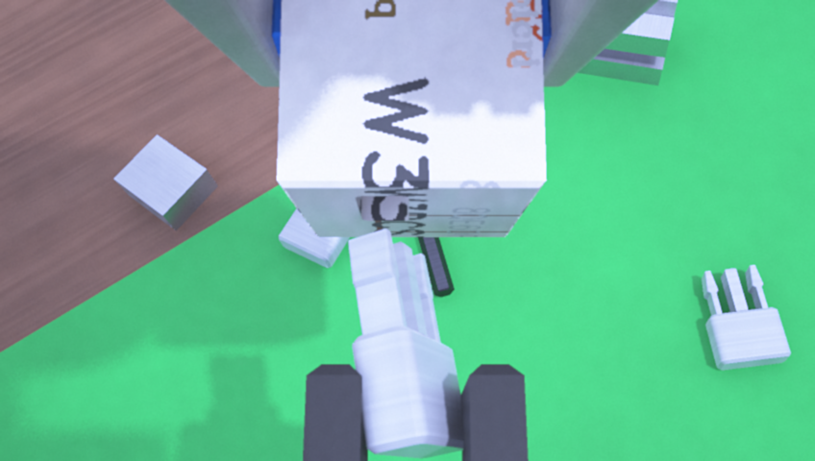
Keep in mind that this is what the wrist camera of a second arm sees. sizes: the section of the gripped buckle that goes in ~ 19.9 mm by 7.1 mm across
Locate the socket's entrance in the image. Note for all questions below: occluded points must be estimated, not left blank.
(383, 209)
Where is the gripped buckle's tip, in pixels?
(388, 248)
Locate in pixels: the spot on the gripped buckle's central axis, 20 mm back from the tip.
(407, 360)
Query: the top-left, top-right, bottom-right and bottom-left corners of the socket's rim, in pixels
(354, 195), (408, 195), (409, 220), (362, 220)
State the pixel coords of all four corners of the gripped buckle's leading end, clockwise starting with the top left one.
(347, 240), (386, 228), (425, 256), (389, 266)
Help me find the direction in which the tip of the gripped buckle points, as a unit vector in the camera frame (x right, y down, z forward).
[-0.17, -0.92, 0.35]
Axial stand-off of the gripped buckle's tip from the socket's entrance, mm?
5 mm
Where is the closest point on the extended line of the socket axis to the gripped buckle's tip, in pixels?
(383, 239)
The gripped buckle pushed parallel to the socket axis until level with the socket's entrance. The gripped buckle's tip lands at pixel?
(388, 220)
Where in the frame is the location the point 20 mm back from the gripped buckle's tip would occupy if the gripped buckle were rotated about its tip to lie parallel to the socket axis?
(387, 365)
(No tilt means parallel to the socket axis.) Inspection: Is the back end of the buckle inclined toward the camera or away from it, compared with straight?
The back end is inclined 12° toward the camera.
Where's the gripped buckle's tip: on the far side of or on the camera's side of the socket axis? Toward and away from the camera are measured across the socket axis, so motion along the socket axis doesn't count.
Far side
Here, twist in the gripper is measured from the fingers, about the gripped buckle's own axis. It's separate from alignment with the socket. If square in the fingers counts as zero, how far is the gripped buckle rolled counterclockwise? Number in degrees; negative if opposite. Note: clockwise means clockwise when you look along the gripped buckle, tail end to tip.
+22
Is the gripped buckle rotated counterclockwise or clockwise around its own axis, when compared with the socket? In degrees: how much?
21 degrees counterclockwise
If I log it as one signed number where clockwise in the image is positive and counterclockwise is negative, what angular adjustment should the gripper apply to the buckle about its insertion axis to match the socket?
21°
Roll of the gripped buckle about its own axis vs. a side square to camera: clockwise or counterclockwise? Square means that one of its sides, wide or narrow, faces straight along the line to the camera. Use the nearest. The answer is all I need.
Counterclockwise
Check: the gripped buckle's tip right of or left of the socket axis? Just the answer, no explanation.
Right
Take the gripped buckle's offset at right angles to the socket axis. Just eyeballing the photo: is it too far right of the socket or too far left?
It's too far right.
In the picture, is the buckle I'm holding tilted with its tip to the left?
Yes
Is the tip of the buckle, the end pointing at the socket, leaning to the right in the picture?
No
